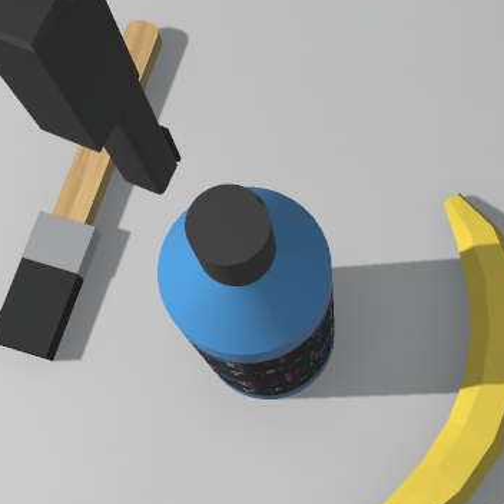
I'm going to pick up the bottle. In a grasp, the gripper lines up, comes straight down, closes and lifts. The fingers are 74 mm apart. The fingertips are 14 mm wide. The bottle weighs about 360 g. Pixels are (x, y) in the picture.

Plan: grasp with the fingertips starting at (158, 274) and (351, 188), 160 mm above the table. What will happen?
It's held firmly, and lifts cleanly.
